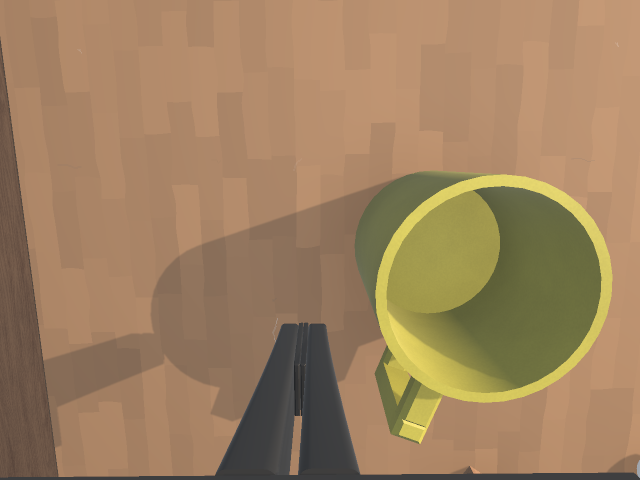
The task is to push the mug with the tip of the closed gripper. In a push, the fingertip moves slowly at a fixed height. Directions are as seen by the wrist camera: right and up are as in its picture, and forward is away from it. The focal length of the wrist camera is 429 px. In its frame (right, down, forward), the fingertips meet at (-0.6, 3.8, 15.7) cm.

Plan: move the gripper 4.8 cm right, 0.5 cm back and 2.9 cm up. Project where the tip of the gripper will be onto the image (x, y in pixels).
(437, 265)

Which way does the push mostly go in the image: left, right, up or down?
right

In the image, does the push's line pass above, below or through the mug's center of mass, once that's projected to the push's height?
Above it

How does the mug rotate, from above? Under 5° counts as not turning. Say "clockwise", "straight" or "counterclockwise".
clockwise

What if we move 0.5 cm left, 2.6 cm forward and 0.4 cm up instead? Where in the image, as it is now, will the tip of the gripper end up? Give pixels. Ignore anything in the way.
(295, 319)

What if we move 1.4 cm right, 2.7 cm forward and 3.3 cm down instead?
(338, 405)

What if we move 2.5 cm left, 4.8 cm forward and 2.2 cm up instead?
(256, 272)

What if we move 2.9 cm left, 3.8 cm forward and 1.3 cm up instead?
(242, 295)

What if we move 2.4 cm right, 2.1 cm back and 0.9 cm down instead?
(377, 387)

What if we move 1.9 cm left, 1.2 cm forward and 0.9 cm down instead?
(257, 357)

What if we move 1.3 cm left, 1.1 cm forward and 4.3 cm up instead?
(271, 227)

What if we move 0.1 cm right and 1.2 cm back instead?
(307, 352)
